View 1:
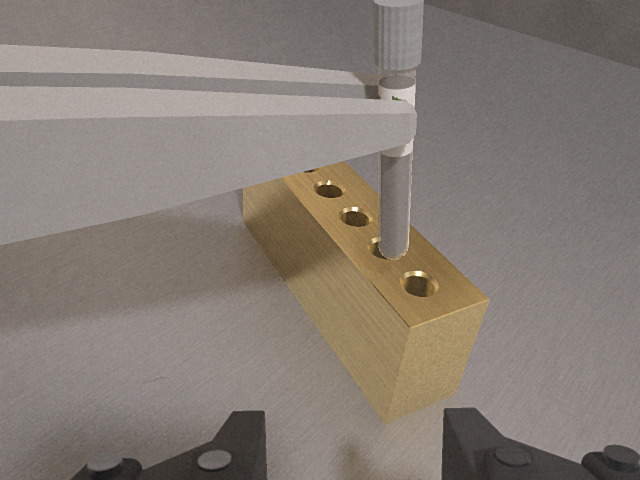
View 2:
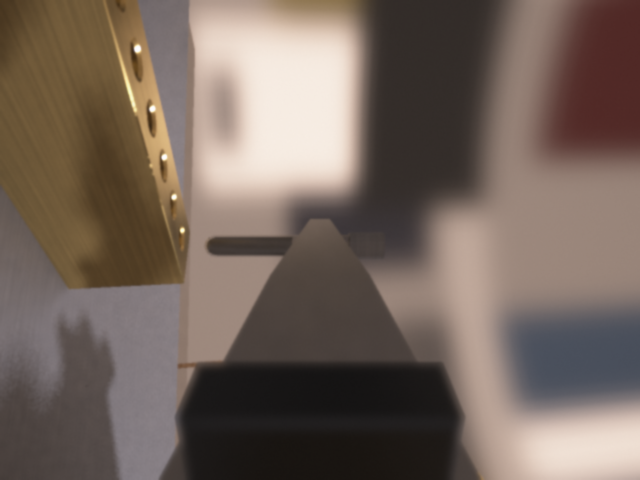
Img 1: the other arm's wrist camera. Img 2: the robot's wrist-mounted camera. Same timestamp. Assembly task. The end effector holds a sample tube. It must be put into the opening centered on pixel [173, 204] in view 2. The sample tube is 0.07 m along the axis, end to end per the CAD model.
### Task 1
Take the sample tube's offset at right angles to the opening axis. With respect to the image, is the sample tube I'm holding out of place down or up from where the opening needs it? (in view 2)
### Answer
down
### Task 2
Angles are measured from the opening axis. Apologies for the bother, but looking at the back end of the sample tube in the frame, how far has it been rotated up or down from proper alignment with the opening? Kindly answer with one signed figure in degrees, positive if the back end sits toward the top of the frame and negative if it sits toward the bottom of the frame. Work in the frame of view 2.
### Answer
-2°
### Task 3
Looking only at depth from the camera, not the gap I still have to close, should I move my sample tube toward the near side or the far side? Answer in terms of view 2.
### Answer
Toward the near side.
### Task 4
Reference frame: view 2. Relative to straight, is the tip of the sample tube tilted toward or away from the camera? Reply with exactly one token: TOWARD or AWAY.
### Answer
AWAY
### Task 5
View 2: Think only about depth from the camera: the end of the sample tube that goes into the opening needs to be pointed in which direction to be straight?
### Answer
Toward the camera
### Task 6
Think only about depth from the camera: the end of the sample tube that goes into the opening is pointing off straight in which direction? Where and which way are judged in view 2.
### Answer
Away from the camera
